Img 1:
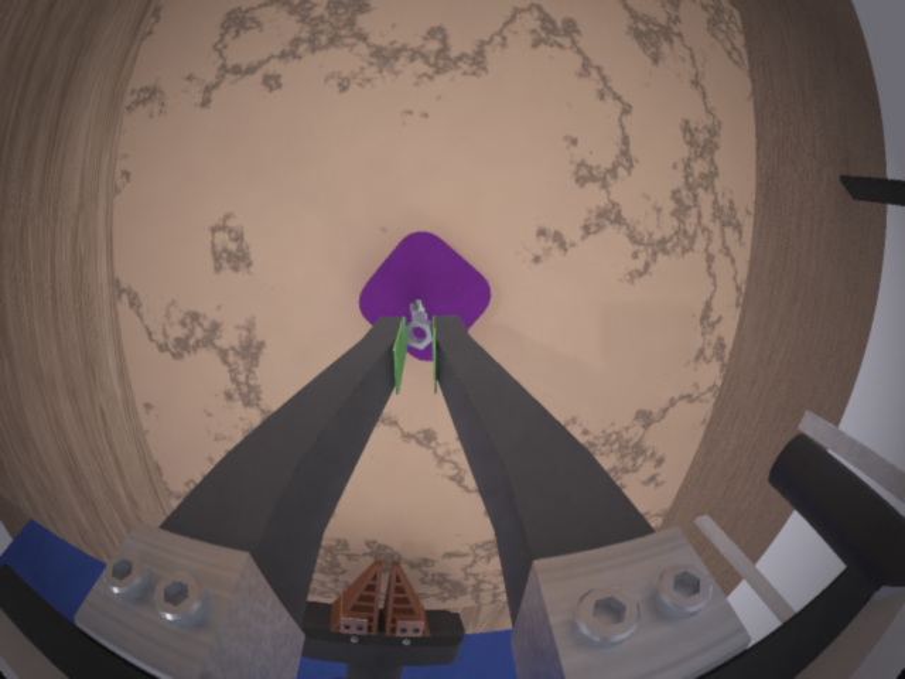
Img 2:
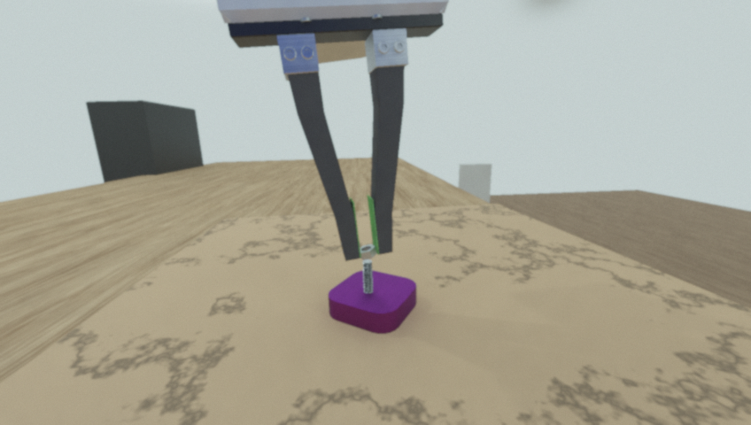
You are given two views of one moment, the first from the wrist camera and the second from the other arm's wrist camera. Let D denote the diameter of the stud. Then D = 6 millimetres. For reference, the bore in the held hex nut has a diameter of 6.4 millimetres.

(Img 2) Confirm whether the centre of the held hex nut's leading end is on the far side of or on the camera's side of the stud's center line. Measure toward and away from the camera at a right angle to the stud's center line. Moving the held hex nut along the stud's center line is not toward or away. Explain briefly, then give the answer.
Img 2: leading end at (368, 255), stud at (367, 261)
Img 1: leading end at (420, 330), stud at (419, 318)
Let g be the gap along the axis, d the offset away from img 2's camera, and s the offset to the right in img 2
s ≈ 0.8 mm
In img 2 it looks 3.2 mm out along the axis: 0.92 g + 0.39 d = 3.2
In img 1 it looks 4.7 mm out along the axis: 0.25 g - 0.91 d + 0.33 s = 4.7
Solving: g = 5.0 mm, d = -3.5 mm
So: Camera's side
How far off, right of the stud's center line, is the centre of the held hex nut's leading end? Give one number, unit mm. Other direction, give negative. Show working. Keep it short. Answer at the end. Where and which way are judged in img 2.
Leading end at (368, 255), stud at (367, 261)
Gap along the axis ≈ 5.0 mm
Pushed straight on, it lands at (368, 263)
Its miss has a component of 1.3 px right
Scale that way ≈ 1.61 px/mm
Offset = 1.3 / 1.61 = 0.8 mm
So: 0.8
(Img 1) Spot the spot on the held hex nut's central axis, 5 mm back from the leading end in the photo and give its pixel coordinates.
(418, 335)
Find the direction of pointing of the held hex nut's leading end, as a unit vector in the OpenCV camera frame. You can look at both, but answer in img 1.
[0.12, -0.31, 0.94]
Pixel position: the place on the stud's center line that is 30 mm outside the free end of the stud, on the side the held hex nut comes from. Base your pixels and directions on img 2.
(365, 214)
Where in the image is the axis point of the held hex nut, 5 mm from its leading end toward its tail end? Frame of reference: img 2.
(366, 248)
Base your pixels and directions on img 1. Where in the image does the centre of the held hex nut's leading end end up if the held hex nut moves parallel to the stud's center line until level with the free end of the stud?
(420, 327)
